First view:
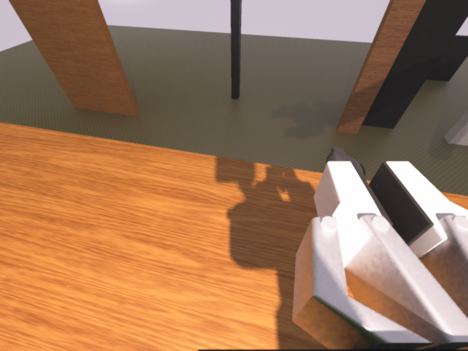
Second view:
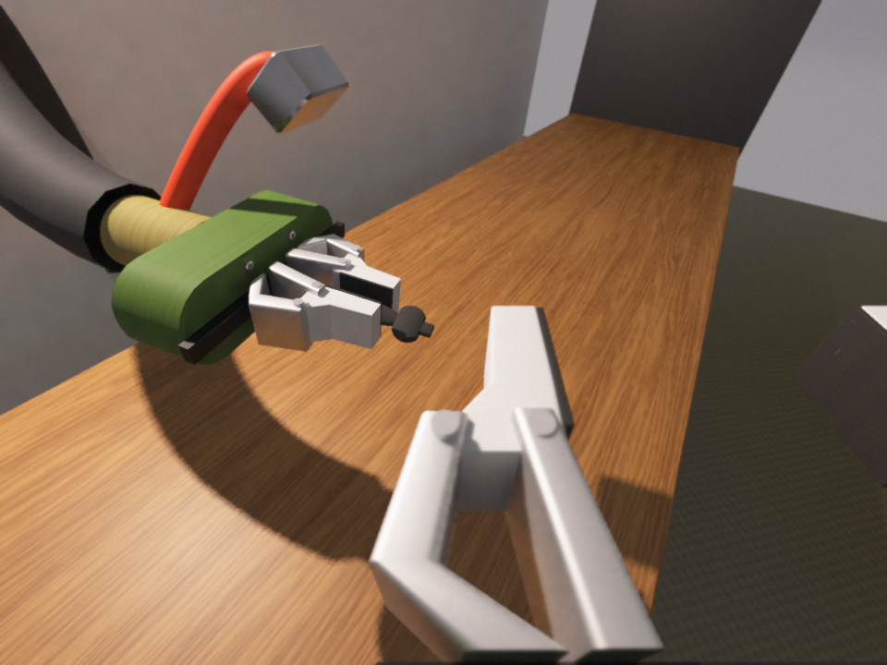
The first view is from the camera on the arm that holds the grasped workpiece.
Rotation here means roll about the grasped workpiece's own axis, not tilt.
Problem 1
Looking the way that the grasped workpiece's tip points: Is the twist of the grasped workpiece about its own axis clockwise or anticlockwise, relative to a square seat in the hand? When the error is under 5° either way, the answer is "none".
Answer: clockwise
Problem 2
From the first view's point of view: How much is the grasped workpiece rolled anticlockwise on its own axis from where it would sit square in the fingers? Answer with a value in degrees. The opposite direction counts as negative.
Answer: -25
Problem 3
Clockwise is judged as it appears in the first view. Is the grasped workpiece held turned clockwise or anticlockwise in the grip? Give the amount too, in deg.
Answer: clockwise, 25°
